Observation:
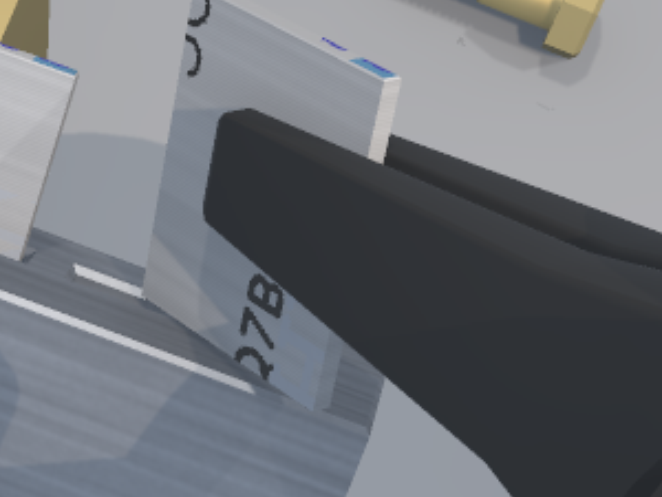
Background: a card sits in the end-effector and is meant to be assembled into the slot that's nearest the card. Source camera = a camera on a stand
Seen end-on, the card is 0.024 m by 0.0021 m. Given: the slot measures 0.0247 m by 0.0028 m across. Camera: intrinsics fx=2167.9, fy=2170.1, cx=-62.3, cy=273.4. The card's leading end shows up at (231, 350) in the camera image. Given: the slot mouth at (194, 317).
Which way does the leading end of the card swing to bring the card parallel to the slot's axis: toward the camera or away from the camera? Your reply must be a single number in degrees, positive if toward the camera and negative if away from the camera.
3
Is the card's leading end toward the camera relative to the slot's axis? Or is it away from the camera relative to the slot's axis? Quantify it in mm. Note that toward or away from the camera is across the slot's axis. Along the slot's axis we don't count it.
6.9 mm toward
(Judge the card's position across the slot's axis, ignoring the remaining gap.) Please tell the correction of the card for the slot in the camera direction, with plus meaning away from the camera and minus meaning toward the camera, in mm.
+6.9 mm
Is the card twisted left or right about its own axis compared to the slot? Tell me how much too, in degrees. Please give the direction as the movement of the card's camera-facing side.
38° left
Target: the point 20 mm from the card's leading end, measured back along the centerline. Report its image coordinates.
(269, 154)
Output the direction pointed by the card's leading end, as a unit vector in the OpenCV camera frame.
[-0.11, 0.89, 0.45]
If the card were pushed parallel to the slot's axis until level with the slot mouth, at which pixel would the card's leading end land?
(227, 360)
